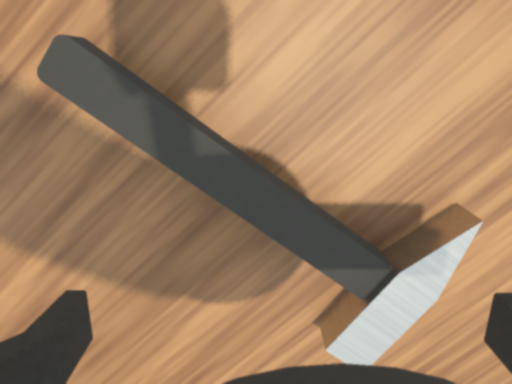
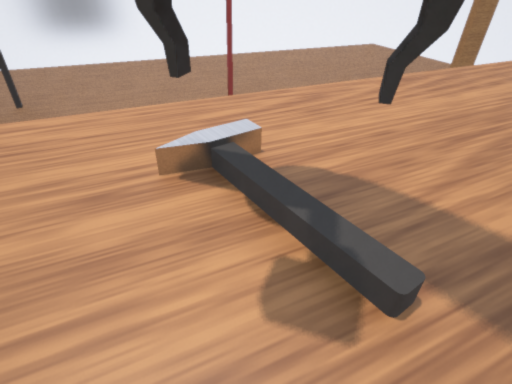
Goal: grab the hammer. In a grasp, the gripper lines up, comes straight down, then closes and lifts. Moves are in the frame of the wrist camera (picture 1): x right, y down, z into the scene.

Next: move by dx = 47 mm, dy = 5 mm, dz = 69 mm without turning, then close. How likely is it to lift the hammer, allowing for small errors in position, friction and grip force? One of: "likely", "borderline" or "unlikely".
likely

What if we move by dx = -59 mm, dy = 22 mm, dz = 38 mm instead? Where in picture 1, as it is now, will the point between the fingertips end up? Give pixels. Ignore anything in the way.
(122, 343)
